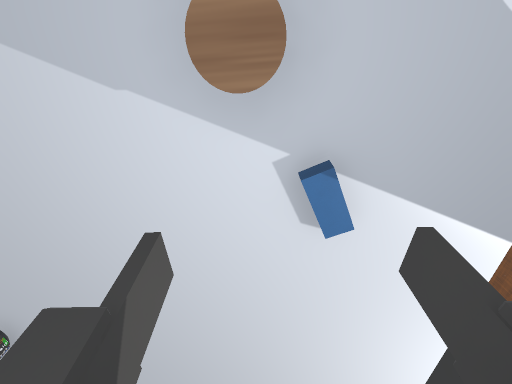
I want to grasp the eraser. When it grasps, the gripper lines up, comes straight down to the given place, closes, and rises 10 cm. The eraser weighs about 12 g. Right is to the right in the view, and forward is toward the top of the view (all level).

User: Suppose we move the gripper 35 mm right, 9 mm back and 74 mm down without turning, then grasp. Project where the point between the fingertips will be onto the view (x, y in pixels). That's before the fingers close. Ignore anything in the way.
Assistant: (325, 182)

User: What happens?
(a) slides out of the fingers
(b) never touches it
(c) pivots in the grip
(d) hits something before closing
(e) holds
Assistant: e

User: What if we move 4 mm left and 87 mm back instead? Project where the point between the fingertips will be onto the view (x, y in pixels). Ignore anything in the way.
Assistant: (270, 359)

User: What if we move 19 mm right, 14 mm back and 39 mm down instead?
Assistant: (309, 219)

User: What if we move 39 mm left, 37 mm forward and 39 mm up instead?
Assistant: (102, 260)

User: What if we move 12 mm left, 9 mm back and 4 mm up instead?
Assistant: (256, 275)

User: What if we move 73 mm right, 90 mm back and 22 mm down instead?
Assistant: (381, 325)

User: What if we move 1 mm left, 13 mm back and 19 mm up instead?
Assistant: (286, 318)

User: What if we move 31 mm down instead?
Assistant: (279, 207)

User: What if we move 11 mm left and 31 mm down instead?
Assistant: (257, 207)
